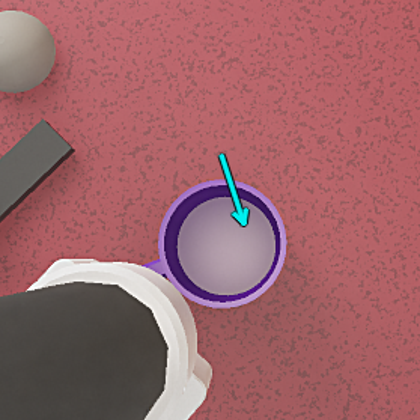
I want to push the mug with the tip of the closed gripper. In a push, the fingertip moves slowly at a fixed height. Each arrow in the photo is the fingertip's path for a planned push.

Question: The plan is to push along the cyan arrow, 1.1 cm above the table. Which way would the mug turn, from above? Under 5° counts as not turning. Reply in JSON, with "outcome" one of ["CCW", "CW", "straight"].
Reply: {"outcome": "CW"}
